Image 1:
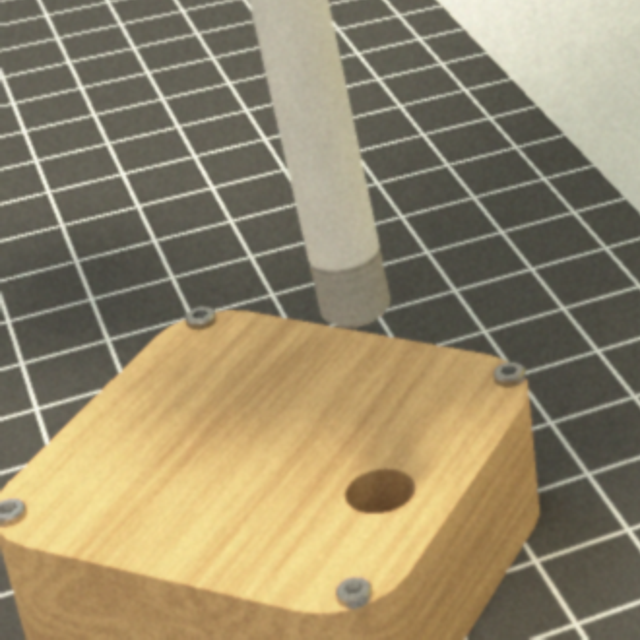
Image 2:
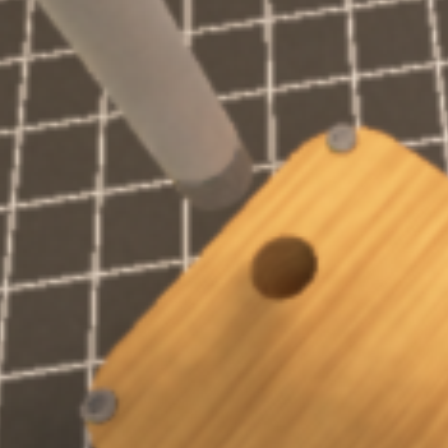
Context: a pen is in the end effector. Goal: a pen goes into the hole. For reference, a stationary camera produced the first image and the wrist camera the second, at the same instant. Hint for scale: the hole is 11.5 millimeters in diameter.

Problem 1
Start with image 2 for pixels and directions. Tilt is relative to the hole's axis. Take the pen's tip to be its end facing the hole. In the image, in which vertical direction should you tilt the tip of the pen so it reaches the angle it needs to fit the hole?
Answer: Down
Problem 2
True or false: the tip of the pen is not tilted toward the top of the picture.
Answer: False
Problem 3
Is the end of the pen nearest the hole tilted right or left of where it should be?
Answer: left
